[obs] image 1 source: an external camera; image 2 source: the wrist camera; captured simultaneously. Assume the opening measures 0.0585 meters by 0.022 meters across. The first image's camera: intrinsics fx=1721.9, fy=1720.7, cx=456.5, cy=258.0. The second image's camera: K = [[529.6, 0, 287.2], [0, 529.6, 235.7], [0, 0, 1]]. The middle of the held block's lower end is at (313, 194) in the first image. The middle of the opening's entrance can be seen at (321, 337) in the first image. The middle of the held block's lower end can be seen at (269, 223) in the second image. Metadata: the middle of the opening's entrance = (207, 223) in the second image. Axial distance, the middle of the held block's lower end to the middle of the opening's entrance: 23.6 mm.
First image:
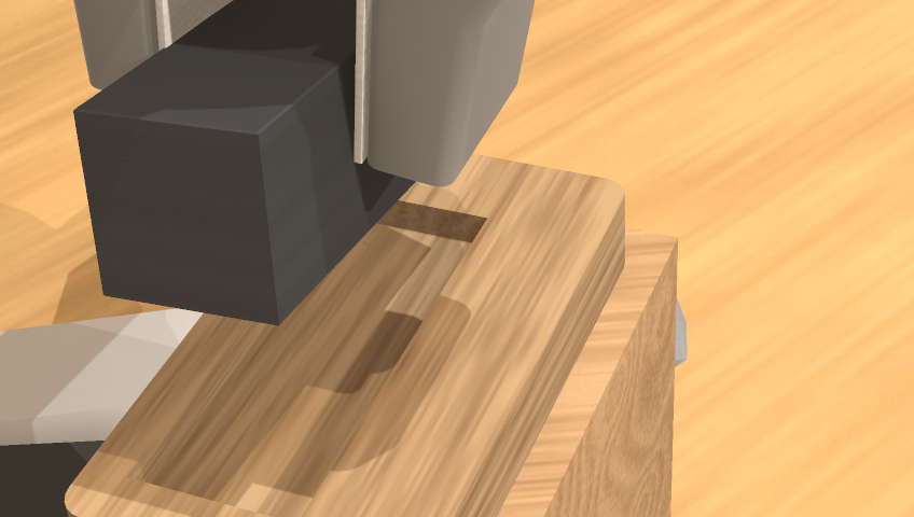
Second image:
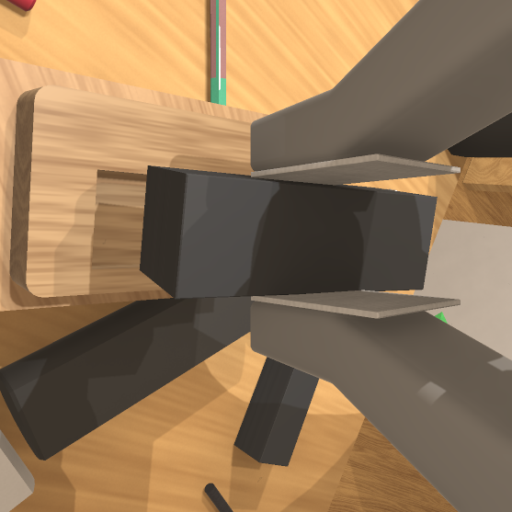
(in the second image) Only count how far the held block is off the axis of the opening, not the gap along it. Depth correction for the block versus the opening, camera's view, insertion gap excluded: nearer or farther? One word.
nearer
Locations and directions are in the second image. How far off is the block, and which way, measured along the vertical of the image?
2.4 mm toward the top
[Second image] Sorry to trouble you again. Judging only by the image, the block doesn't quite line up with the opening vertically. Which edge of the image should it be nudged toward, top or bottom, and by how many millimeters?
Bottom, 2.4 mm
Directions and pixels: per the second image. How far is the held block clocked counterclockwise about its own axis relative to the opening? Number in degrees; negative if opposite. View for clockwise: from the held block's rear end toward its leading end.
+0.5
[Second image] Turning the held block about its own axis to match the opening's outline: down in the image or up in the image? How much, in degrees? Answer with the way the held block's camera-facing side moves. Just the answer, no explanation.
up, 0.5°
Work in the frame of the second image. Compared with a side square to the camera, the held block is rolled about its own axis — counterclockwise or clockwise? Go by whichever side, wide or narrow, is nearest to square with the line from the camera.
counterclockwise
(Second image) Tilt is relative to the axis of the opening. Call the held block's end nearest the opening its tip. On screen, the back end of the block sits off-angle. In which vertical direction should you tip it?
Up
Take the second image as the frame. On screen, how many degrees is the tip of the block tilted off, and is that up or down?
4.5°, up
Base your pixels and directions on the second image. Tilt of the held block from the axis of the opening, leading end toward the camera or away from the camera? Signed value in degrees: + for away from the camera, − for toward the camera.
+9.7
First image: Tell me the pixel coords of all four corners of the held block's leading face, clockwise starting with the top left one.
(103, 296), (339, 92), (486, 109), (279, 327)
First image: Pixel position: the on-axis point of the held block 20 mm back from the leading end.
(298, 31)
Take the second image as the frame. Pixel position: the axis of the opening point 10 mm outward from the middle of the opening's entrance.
(230, 227)
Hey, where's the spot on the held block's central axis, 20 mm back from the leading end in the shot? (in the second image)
(320, 240)
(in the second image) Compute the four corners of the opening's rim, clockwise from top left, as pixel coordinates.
(97, 169), (294, 188), (288, 262), (91, 269)
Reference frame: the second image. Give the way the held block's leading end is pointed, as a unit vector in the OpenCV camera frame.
[-0.52, -0.17, 0.84]
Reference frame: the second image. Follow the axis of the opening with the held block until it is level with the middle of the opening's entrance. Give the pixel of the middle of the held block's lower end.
(211, 214)
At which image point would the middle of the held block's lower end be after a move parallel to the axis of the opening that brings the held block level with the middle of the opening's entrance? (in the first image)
(334, 346)
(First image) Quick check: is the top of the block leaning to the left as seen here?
No.
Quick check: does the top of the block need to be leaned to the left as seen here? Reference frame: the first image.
Yes.
